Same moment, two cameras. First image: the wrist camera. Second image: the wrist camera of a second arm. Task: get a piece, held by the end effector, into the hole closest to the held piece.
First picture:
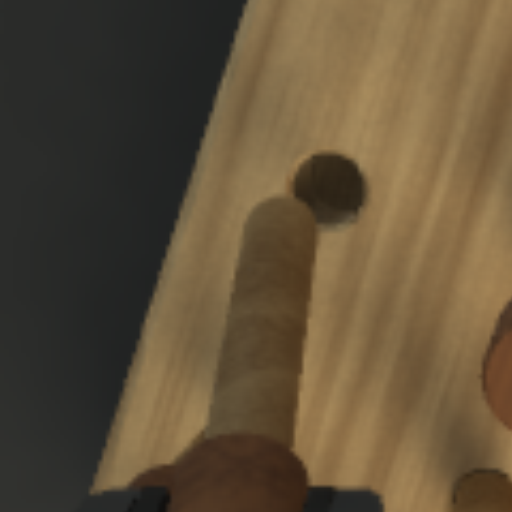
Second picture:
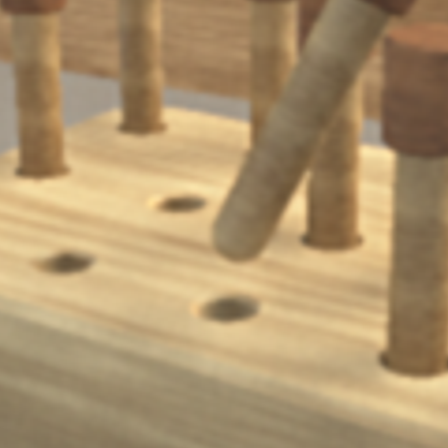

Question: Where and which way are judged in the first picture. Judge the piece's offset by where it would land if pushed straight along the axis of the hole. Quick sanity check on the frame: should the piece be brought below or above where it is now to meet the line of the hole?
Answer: Above
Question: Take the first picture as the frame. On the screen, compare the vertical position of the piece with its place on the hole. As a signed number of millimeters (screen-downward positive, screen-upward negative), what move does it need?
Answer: -0.9 mm
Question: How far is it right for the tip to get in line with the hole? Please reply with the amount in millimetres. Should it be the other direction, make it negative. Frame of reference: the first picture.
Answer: 2.6
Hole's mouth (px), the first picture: (327, 189)
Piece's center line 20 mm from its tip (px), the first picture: (262, 351)
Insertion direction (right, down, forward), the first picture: [0.05, -0.08, 1.00]
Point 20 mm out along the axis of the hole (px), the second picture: (225, 149)
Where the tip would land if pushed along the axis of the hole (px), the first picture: (301, 198)
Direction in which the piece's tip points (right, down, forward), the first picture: [-0.07, -0.50, 0.87]
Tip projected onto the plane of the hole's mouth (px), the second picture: (227, 316)
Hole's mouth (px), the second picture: (226, 306)
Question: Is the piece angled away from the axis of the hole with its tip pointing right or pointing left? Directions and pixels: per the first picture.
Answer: Left
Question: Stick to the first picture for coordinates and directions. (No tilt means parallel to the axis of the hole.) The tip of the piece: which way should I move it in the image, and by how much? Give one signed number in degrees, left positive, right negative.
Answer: -6°
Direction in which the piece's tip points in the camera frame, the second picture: [-0.43, 0.83, 0.35]
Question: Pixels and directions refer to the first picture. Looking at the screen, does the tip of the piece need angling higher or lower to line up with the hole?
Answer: Lower
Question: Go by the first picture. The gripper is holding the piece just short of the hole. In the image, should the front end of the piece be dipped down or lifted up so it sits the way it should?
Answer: down
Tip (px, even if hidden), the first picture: (284, 211)
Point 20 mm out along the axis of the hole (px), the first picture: (281, 227)
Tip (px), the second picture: (227, 257)
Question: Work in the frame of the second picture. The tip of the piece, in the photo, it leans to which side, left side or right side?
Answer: left
